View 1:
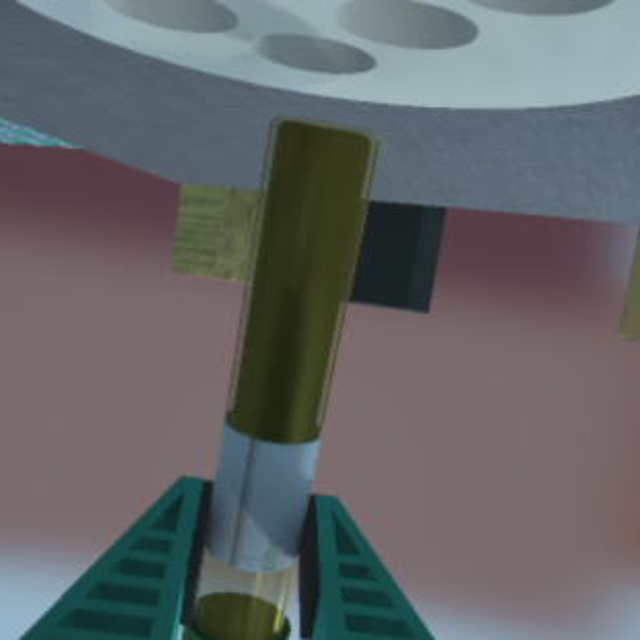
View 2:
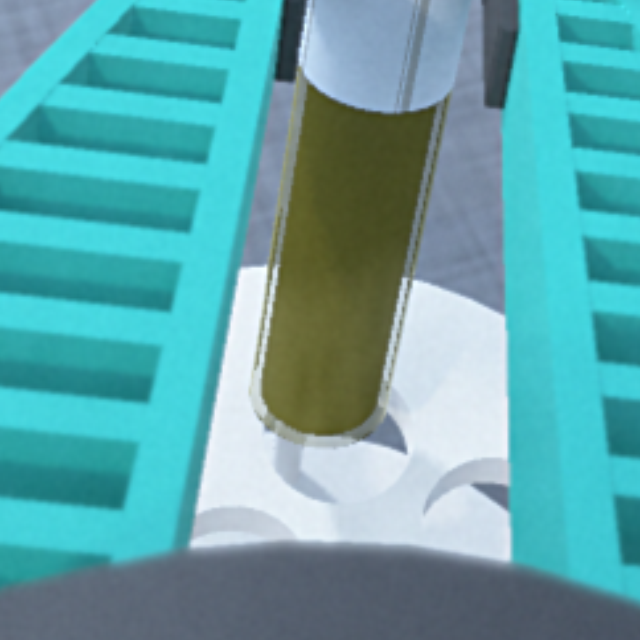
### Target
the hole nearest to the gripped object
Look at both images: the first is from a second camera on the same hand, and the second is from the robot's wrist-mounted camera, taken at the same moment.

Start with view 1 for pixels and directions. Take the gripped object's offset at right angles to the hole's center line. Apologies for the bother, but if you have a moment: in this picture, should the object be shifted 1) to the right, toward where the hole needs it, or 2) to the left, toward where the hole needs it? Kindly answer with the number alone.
2
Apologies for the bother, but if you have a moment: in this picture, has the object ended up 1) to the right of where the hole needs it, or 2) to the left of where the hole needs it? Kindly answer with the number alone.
1
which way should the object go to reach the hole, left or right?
left
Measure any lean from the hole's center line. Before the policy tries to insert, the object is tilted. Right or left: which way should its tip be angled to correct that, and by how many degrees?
Left, 1.9 degrees
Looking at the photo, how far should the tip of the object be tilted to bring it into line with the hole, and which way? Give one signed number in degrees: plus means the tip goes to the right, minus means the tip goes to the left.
-1.9°
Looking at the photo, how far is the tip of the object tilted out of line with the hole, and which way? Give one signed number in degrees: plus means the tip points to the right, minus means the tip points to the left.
1.9°
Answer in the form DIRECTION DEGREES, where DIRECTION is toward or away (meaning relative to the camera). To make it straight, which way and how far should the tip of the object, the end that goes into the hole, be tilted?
away 14.6
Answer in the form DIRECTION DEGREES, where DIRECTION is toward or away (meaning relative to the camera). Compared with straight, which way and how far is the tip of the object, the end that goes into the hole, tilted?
toward 14.6
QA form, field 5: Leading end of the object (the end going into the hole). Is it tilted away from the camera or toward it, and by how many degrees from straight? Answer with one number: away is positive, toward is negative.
-14.6°
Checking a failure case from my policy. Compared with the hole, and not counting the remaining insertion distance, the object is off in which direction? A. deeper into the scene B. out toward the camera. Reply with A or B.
B
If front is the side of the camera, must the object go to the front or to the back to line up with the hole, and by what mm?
To the back, 1.7 mm.
